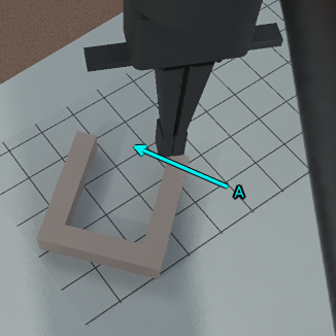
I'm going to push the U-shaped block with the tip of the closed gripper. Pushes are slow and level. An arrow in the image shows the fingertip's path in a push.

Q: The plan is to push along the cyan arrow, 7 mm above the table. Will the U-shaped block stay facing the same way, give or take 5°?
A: No.
